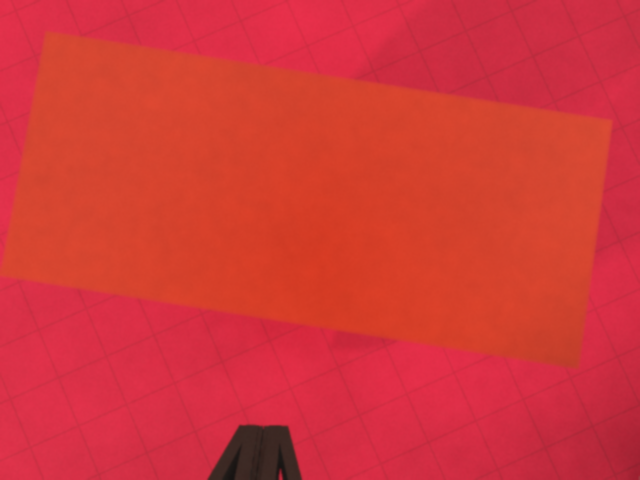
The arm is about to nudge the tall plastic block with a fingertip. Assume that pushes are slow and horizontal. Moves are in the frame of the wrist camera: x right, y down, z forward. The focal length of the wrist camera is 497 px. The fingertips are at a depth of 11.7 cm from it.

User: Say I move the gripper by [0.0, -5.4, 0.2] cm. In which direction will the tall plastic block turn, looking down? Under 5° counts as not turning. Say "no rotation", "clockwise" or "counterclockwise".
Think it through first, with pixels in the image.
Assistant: The push goes from [264, 436] to [265, 209].
In the image, it goes mostly up.
The center of mass is at [314, 231]. Projected to the push's height, it's at [316, 239].
The push's line passes left of the center of mass.
Pushing up, left of the center of mass, turns it clockwise.
Answer: clockwise

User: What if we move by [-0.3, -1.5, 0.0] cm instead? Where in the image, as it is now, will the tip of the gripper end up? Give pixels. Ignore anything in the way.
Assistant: [252, 375]
